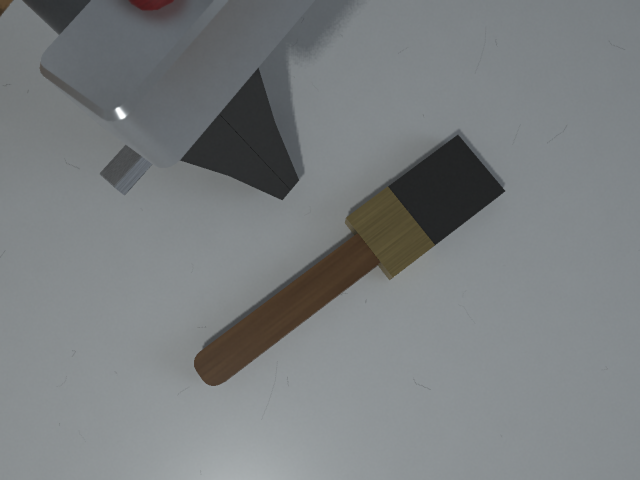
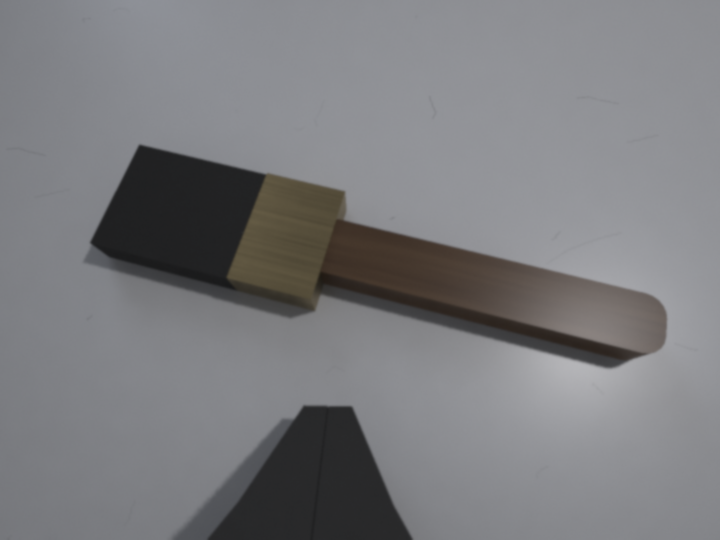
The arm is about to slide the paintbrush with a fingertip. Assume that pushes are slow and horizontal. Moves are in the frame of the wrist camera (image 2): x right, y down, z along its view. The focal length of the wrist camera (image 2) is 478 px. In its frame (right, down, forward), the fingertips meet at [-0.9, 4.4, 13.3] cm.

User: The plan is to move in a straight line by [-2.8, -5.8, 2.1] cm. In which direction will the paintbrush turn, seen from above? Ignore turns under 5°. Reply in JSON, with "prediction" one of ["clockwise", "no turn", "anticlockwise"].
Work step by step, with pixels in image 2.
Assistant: The push goes from [328, 427] to [246, 227].
In image 2, it goes mostly up.
The center of mass is at [334, 252].
The push's line passes left of the center of mass.
Pushing up, left of the center of mass, turns it clockwise.
Answer: {"prediction": "clockwise"}

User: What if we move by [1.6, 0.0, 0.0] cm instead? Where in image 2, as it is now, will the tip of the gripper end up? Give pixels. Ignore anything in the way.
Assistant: [386, 427]
